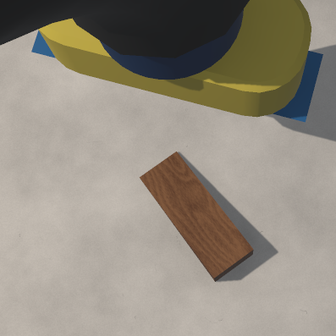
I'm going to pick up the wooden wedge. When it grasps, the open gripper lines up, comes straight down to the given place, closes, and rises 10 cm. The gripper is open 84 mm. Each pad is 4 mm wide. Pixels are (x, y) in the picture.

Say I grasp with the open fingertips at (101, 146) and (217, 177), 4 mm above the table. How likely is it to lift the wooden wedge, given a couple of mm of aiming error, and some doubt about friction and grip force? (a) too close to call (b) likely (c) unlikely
c
